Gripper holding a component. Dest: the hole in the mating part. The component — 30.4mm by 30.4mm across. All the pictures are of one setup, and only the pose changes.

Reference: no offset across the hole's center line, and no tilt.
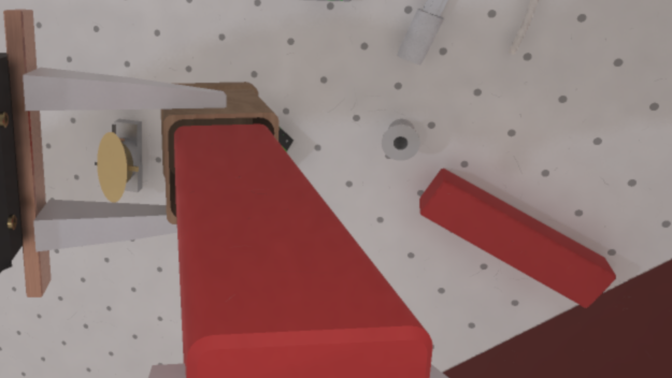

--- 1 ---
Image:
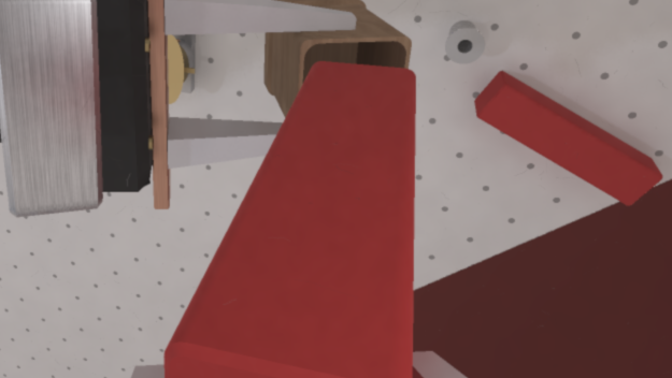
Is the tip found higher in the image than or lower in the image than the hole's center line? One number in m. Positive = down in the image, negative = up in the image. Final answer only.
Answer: -0.0013
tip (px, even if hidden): (357, 111)
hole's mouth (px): (351, 92)
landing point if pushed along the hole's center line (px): (339, 88)
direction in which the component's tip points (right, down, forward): [0.30, -0.44, 0.85]

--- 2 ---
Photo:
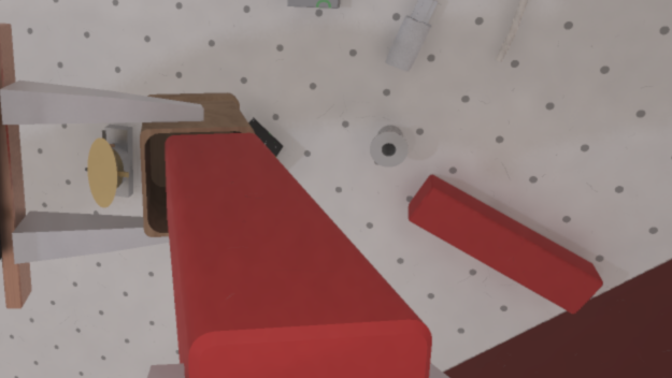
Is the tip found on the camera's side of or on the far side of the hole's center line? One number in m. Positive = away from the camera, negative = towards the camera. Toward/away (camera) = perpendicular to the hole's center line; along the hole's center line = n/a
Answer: -0.0006
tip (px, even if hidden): (212, 179)
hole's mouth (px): (198, 183)
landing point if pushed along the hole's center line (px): (212, 178)
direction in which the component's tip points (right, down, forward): [-0.09, -0.25, 0.96]

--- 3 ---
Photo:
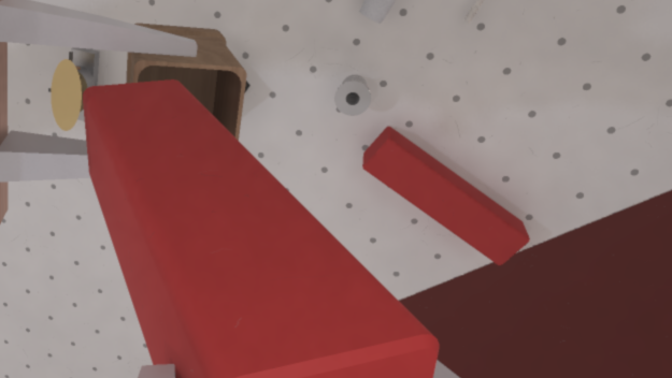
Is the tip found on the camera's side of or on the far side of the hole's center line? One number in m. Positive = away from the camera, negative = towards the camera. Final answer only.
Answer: -0.0041
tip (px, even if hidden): (135, 129)
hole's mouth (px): (187, 118)
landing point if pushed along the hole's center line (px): (134, 115)
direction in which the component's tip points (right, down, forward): [-0.30, -0.40, 0.87]

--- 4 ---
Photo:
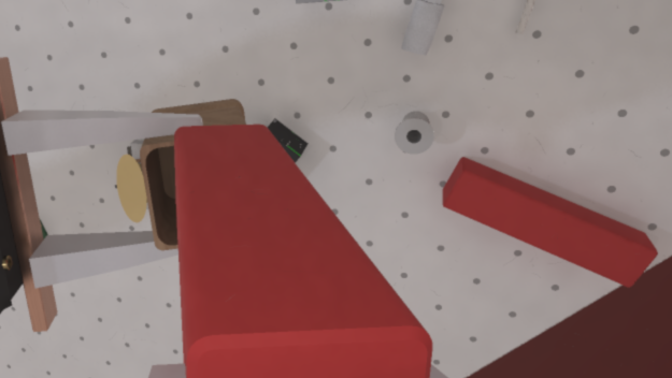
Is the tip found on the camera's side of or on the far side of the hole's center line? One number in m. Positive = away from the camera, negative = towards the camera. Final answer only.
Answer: -0.0073
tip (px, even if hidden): (221, 170)
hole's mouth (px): (202, 192)
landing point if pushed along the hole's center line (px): (221, 169)
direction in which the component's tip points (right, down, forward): [-0.07, -0.28, 0.96]

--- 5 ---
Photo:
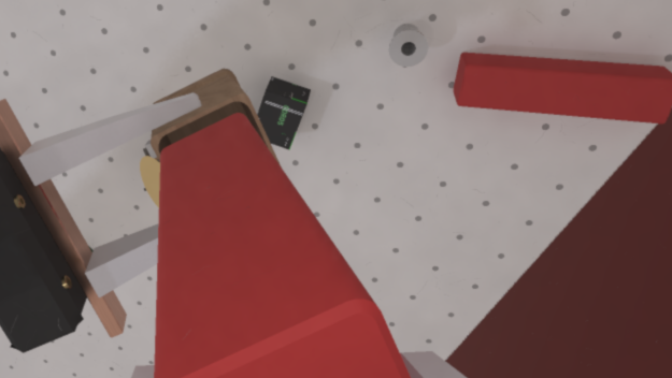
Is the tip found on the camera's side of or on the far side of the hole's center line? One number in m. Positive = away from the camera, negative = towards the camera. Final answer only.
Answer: -0.0008
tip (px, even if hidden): (220, 170)
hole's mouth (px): (220, 162)
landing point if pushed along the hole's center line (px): (216, 160)
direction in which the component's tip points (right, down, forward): [-0.07, -0.28, 0.96]

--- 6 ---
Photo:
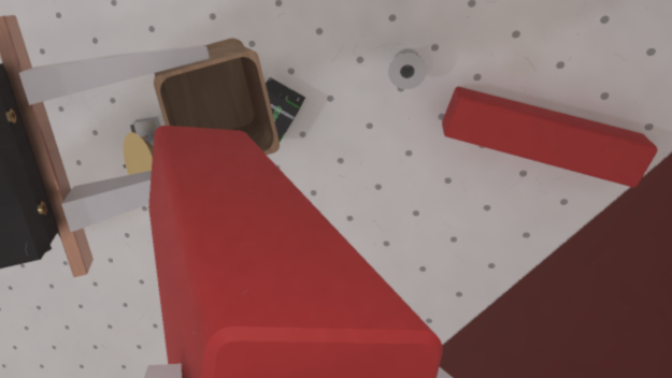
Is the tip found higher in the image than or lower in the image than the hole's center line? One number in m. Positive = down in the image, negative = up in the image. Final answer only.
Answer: 0.0161
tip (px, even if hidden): (198, 173)
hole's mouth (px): (217, 115)
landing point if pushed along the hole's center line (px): (195, 160)
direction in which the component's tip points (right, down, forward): [-0.13, -0.27, 0.95]

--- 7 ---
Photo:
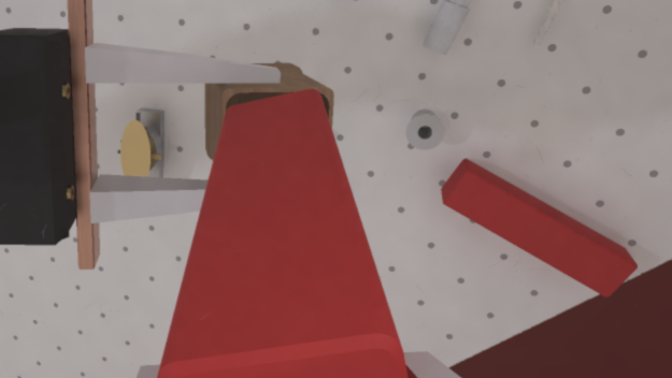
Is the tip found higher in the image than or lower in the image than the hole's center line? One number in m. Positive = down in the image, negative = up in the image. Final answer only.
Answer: -0.0023
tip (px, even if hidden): (280, 141)
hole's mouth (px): (276, 143)
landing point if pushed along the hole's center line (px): (276, 136)
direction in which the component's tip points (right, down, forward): [0.10, -0.36, 0.93]
